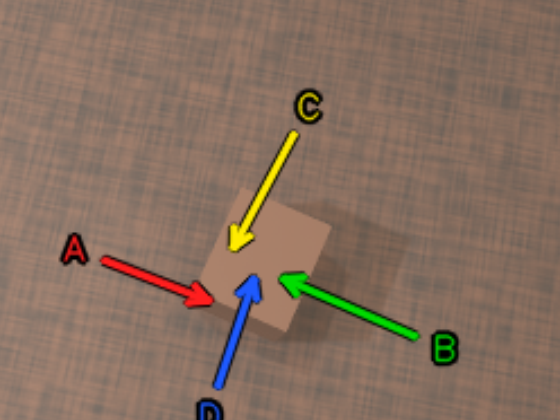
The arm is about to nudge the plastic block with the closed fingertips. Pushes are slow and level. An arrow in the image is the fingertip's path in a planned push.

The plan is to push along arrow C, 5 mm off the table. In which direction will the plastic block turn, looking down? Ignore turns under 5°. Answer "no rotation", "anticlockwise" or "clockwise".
anticlockwise

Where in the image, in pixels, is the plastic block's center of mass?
(258, 266)

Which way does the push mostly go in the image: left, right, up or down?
down

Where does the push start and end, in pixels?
From (293, 134) to (233, 247)
